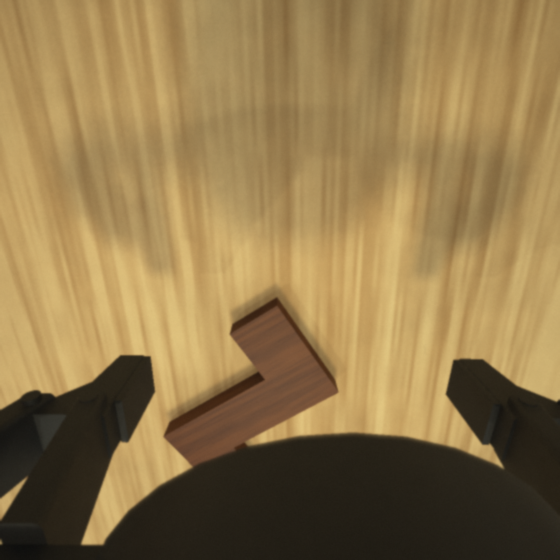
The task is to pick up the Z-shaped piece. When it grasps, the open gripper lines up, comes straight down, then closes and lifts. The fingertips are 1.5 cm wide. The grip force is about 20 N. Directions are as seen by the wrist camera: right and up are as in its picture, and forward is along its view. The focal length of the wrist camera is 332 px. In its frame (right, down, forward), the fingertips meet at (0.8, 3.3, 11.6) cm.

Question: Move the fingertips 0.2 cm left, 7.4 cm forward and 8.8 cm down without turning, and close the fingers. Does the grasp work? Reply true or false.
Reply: false

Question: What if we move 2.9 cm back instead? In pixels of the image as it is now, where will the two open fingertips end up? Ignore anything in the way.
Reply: (111, 404) and (503, 408)

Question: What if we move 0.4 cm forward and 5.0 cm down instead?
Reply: (157, 508) and (442, 509)
